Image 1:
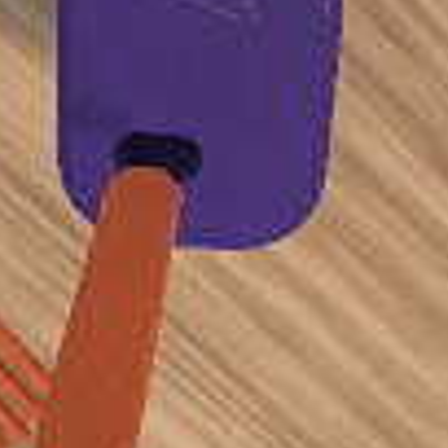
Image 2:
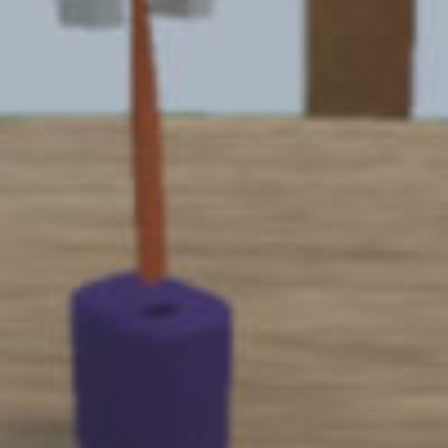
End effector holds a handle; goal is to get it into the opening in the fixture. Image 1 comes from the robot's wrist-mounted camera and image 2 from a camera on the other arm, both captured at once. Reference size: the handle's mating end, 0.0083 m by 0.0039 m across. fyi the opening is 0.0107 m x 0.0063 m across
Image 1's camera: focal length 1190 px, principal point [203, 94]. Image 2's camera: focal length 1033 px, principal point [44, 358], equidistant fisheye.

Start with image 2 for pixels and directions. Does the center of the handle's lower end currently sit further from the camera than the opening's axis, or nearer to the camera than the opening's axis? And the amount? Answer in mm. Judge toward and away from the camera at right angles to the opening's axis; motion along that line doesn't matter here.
Further, 0.7 mm
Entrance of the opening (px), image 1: [157, 157]
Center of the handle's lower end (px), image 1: [148, 176]
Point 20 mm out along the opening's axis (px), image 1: [142, 247]
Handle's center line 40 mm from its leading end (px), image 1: [94, 406]
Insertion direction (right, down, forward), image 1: [0.05, -0.42, 0.91]
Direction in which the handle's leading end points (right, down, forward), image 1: [0.07, -0.40, 0.91]
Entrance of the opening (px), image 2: [158, 310]
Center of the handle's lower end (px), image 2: [153, 282]
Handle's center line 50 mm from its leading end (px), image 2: [144, 85]
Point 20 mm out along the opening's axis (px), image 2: [157, 235]
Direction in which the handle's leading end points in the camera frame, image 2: [0.08, 0.90, 0.42]
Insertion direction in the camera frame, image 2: [0.05, 0.91, 0.42]
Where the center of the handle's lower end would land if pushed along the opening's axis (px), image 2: [153, 309]
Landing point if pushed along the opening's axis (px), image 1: [153, 147]
